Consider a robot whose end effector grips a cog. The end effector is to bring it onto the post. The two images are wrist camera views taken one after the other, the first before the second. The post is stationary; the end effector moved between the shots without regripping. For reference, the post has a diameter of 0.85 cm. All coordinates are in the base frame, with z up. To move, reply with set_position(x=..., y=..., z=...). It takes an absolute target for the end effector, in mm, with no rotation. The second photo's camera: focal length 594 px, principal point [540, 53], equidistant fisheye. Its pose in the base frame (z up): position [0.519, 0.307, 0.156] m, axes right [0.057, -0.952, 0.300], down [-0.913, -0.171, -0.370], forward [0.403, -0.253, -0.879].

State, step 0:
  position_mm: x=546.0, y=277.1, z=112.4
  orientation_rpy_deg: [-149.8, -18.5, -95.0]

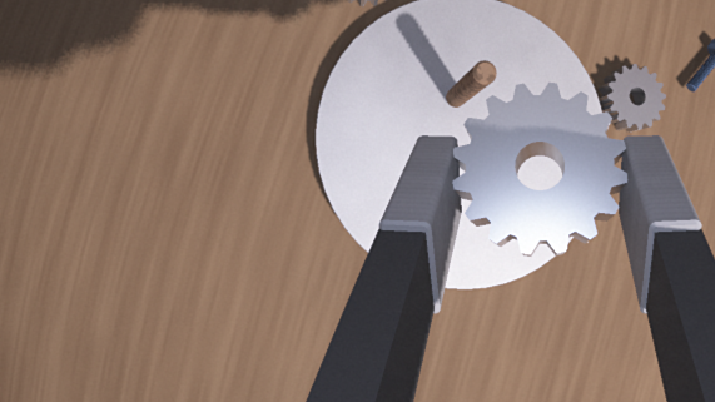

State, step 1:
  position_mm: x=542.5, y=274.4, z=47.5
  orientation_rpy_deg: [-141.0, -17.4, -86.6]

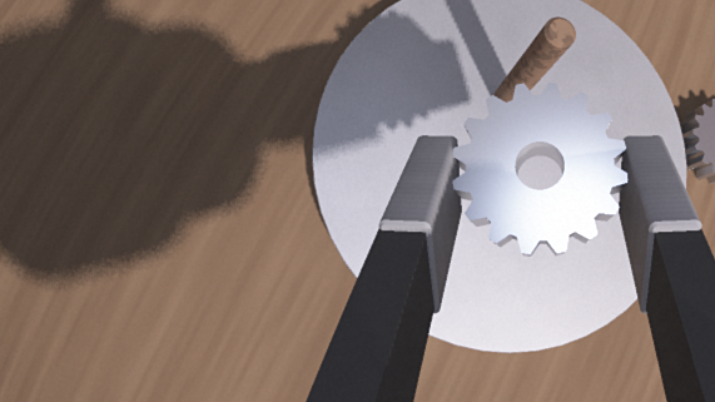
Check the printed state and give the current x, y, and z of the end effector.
x=542.5, y=274.4, z=47.5
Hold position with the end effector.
set_position(x=542.5, y=274.4, z=47.5)
